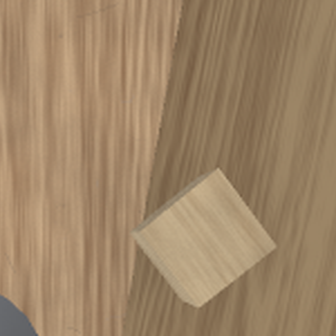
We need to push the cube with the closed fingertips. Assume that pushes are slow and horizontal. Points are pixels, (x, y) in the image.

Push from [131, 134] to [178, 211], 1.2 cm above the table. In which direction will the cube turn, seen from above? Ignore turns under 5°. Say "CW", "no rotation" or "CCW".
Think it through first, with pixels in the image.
In the image, it goes mostly down.
The center of mass is at [198, 239].
The push's line passes through the center of mass.
Pushing down, through the center of mass, slides it with almost no turn.
Answer: no rotation
